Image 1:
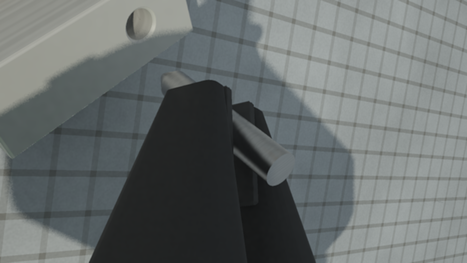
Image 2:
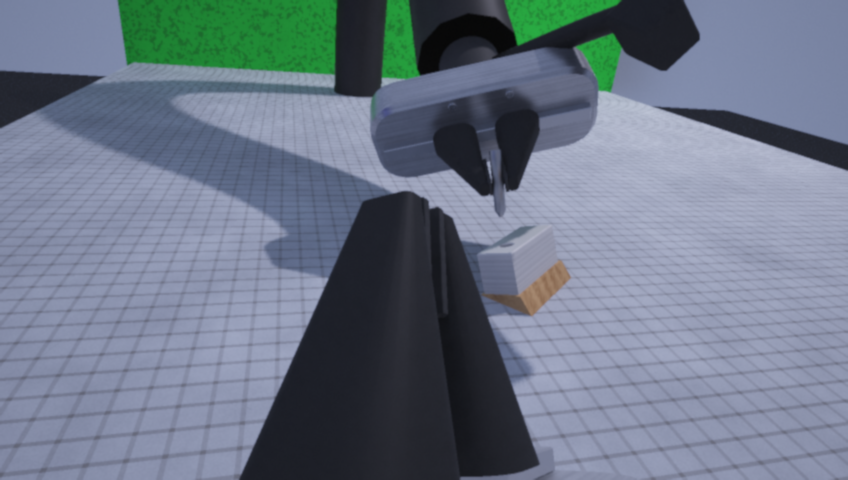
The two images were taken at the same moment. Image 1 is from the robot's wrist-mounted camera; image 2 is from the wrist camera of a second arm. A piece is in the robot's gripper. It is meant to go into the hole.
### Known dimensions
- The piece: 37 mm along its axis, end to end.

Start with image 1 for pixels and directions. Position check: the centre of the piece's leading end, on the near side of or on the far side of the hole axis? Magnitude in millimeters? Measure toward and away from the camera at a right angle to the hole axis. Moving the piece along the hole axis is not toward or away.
0.6 mm to the near side
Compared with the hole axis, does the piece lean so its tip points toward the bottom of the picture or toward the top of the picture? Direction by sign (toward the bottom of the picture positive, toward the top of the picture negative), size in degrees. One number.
-6
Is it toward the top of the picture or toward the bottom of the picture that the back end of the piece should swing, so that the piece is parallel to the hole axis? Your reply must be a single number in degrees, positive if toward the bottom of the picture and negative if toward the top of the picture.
-6
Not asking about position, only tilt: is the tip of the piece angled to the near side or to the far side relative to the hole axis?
far side
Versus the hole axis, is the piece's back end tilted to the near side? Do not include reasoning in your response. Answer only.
yes
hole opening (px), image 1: (141, 25)
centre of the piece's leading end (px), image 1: (164, 76)
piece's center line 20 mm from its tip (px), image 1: (220, 121)
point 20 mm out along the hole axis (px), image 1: (200, 54)
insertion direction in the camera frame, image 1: [-0.72, -0.43, 0.55]
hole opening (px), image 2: (506, 245)
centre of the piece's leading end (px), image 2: (501, 217)
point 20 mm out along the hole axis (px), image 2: (500, 210)
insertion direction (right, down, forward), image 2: [0.21, 0.95, 0.21]
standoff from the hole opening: 14.5 mm
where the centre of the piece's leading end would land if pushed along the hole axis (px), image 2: (505, 241)
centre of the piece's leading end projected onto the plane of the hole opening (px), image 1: (124, 53)
